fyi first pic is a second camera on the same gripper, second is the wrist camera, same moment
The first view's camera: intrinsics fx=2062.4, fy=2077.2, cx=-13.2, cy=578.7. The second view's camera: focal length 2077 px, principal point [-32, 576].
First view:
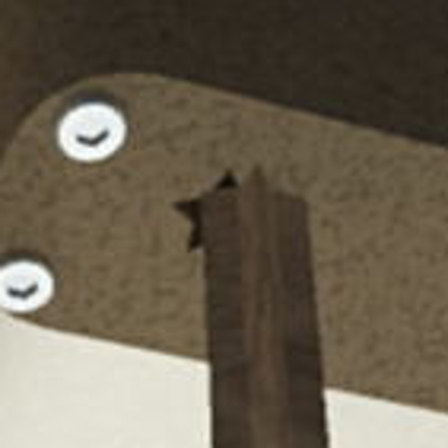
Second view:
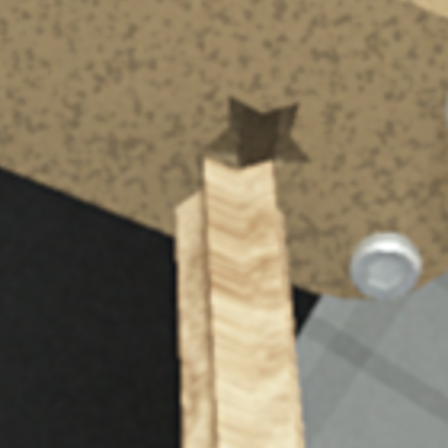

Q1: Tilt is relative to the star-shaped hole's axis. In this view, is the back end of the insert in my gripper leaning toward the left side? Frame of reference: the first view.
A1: Yes
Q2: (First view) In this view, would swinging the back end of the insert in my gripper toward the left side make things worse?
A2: Yes
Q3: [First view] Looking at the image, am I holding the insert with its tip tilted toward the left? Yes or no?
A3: No
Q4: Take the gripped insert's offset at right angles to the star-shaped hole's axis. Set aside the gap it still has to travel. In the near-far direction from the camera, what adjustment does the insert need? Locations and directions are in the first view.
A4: Move it farther from the camera.
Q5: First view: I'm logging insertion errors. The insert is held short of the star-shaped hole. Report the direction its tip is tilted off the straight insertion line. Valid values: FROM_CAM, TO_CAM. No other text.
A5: FROM_CAM
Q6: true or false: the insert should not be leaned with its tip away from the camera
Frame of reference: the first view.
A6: true
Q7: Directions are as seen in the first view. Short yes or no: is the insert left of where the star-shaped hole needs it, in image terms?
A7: No
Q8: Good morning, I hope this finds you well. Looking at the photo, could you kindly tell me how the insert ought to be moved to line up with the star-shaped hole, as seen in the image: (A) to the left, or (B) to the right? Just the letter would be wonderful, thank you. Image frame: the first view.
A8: A
